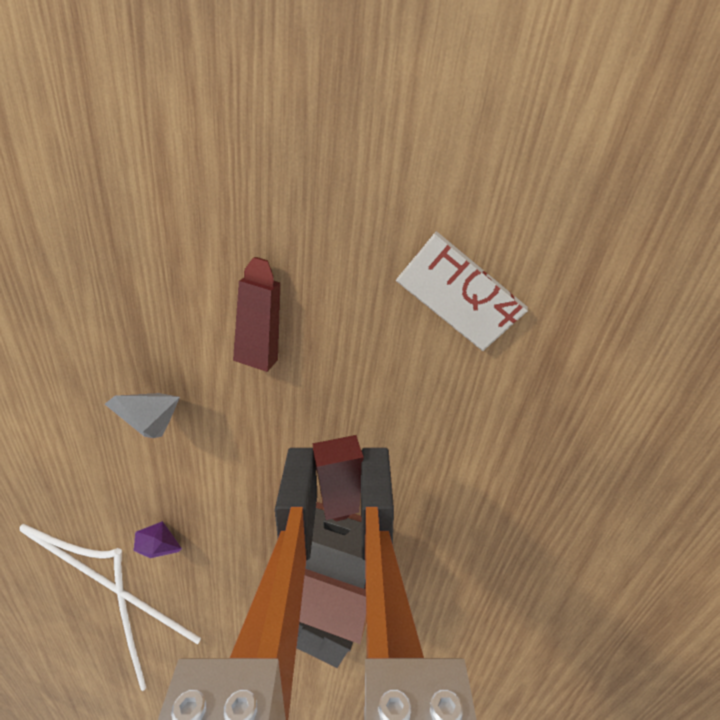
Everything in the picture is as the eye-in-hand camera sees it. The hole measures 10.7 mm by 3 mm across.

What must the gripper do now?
Tilt the gripped part's tail end 5 degrees to the right and 10 degrees further from the camera, pivoting on its leading end. Twist it 32 degrees clockwise, as seen from its tail end. Move the gripped part 1.5 mm to the left and 6.1 mm further from the camera. Then guide it straight in.
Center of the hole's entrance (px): [335, 528]
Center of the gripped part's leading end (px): [341, 518]
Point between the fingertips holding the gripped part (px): [338, 471]
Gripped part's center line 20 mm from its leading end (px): [339, 486]
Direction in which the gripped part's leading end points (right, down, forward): [0.00, 0.74, 0.67]
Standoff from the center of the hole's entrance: 13.5 mm
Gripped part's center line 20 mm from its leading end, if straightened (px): [345, 478]
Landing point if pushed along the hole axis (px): [338, 543]
